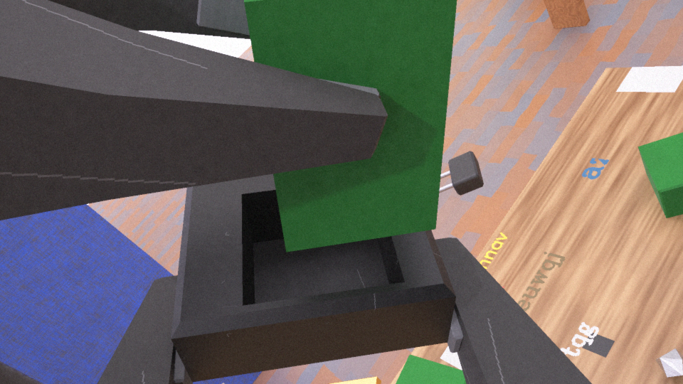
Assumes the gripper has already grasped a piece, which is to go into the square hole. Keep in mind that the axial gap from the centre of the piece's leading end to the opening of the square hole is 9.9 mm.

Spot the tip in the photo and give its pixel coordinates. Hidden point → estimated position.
(349, 197)

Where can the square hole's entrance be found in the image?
(315, 234)

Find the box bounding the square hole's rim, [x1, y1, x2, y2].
[241, 177, 404, 305]

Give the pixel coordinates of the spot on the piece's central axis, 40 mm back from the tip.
(339, 9)

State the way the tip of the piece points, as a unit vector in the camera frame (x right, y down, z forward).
[0.05, 0.77, 0.64]

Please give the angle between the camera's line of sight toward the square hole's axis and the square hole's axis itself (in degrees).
42.6°

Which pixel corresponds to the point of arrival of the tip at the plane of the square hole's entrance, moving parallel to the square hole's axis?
(350, 229)

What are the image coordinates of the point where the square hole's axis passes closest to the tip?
(312, 202)

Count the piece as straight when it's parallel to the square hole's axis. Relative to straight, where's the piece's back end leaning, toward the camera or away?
It's leaning away from the camera.

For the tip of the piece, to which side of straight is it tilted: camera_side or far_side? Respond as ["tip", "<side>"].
["tip", "camera_side"]

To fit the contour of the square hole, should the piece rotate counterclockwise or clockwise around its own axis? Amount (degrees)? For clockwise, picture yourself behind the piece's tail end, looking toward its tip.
clockwise, 1.2°

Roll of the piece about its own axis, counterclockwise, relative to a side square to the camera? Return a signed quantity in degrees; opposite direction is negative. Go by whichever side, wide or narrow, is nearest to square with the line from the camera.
8.1

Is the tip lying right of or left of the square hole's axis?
right

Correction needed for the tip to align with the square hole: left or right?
left

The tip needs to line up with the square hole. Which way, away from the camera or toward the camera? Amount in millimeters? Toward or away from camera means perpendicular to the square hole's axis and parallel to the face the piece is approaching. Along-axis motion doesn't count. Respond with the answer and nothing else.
toward, 1 mm

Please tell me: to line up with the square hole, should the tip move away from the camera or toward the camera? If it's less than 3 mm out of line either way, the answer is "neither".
neither
